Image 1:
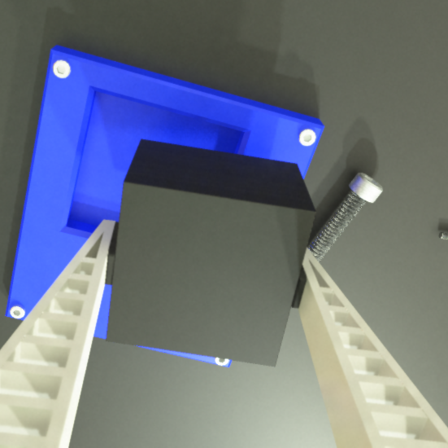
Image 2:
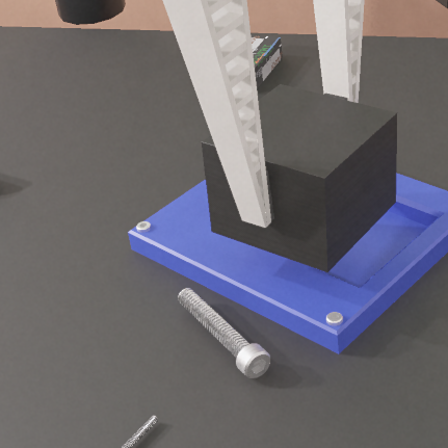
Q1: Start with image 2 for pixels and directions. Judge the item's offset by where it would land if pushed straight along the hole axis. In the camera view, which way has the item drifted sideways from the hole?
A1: To the left
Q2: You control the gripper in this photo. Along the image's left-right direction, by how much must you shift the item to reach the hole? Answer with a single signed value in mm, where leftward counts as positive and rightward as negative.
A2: -17.4 mm
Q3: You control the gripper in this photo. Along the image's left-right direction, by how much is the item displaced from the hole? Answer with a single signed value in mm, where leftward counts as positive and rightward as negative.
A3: +17.4 mm
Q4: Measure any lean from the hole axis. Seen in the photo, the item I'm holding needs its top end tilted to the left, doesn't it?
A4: Yes
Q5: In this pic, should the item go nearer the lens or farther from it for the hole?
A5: Farther
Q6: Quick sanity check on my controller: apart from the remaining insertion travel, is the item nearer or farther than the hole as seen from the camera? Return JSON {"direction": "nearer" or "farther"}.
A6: {"direction": "nearer"}
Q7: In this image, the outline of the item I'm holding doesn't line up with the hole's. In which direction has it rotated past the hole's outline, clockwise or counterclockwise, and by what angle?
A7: Counterclockwise, 7°.
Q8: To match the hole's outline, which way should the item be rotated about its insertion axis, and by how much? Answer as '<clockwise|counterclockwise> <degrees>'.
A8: clockwise 7
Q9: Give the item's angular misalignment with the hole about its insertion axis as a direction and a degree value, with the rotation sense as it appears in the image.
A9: anticlockwise 7 deg
